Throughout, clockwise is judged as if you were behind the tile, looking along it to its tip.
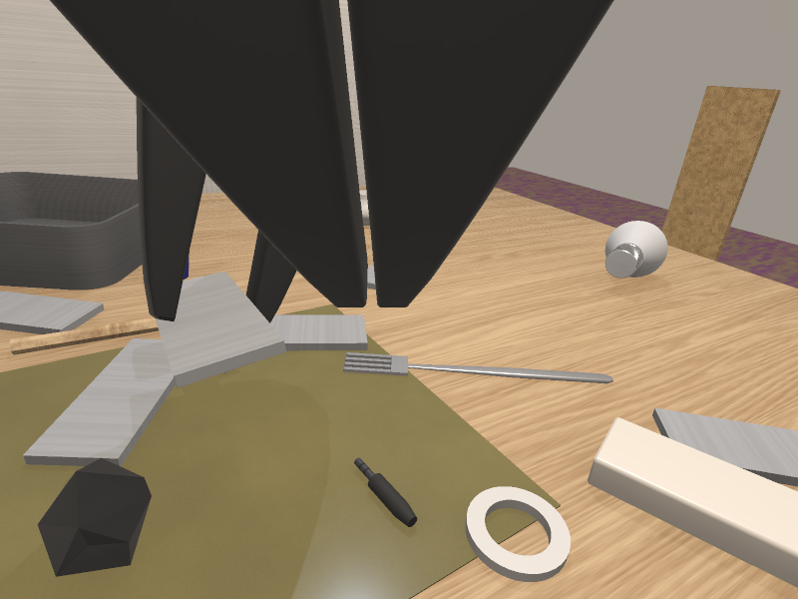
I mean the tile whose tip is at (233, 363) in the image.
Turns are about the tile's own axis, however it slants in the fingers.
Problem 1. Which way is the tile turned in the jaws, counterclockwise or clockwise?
clockwise
